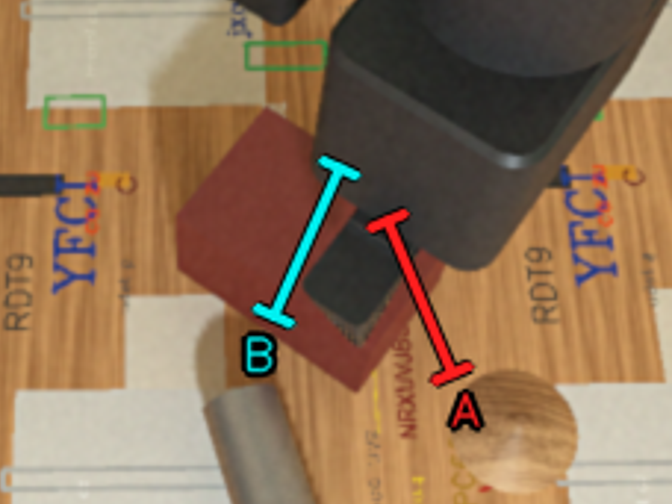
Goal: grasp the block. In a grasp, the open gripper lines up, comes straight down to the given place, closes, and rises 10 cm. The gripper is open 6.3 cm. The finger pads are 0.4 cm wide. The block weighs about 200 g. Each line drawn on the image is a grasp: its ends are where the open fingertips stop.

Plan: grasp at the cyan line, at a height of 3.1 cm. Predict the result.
It's held firmly, and lifts cleanly.
